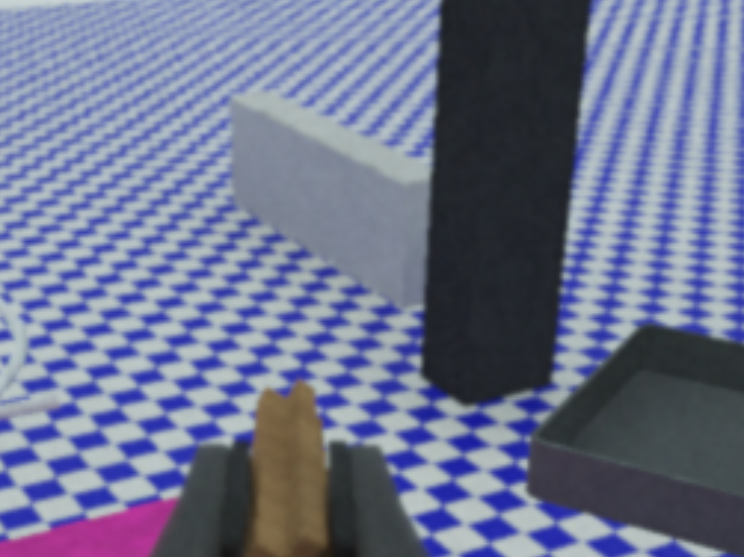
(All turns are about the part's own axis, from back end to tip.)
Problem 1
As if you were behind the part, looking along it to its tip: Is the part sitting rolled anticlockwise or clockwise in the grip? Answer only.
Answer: Clockwise
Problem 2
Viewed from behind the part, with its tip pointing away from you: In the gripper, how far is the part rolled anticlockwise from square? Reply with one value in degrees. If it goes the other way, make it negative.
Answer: -31.4
